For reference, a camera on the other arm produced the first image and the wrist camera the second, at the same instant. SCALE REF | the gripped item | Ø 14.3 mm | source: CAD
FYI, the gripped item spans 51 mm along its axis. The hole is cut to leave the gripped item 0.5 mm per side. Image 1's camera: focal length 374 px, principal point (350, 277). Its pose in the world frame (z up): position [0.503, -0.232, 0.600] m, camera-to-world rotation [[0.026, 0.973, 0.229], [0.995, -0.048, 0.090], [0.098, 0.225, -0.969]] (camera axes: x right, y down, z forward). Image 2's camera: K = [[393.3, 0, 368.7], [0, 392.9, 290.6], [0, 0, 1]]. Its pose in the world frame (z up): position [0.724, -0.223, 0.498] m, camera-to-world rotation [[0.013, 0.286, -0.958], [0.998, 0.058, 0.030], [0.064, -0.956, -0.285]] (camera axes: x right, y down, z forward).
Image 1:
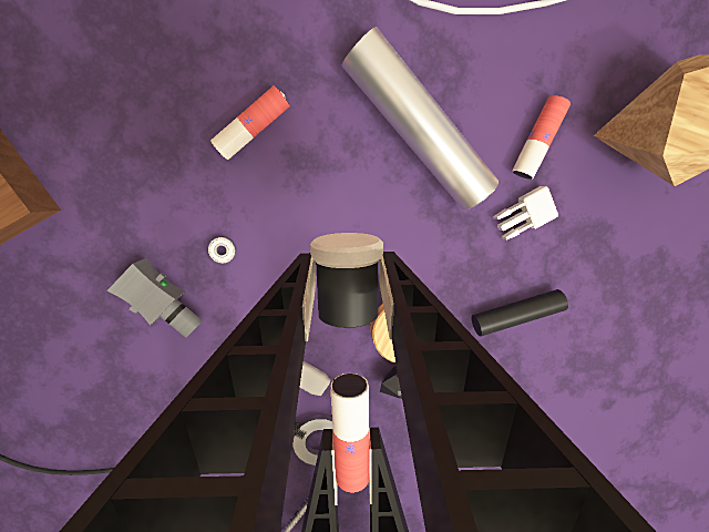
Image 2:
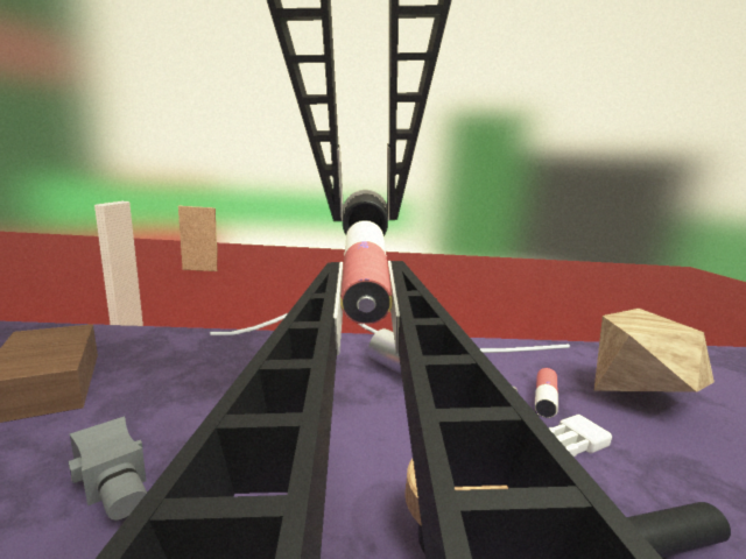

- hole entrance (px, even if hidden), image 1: (348, 315)
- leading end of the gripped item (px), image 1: (349, 384)
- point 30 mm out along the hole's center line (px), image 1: (349, 388)
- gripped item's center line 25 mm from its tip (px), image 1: (351, 434)
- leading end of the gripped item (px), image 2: (364, 239)
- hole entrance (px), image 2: (365, 224)
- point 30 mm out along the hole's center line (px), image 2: (365, 241)
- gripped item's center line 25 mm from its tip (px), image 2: (365, 265)
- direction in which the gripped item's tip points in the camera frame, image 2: [-0.02, -0.46, 0.89]
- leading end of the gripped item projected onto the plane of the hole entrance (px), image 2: (364, 223)
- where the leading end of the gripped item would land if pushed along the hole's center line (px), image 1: (348, 315)

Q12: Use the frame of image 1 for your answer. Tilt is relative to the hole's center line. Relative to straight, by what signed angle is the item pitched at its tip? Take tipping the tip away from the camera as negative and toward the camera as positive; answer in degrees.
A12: +6°

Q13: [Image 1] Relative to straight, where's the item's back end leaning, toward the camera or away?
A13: It's leaning away from the camera.

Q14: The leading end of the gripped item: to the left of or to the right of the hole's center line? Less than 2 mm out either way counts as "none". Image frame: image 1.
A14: none
